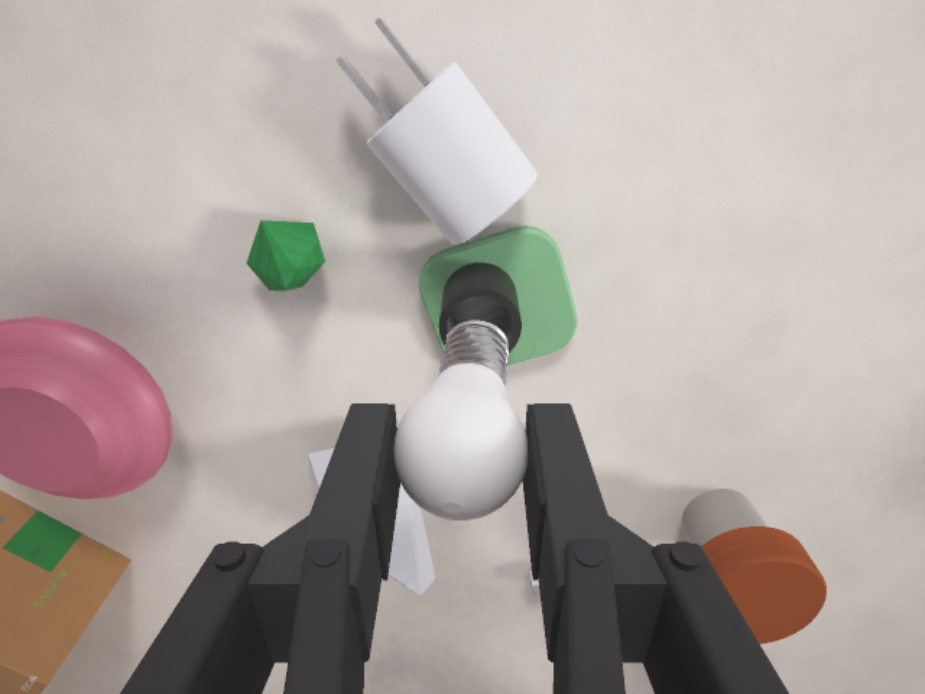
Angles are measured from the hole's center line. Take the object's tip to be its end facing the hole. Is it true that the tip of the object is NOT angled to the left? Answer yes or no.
yes
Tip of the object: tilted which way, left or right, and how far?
6° to the right
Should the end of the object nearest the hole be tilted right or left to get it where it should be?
left
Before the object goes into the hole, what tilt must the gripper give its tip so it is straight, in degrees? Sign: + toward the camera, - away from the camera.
-15°
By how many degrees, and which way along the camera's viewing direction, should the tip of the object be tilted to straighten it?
15° away from the camera
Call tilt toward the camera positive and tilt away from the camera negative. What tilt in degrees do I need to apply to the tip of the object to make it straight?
-15°
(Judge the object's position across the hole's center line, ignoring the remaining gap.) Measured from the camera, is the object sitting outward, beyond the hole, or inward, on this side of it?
Outward
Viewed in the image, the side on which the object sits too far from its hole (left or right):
Left
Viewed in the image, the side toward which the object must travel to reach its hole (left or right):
Right
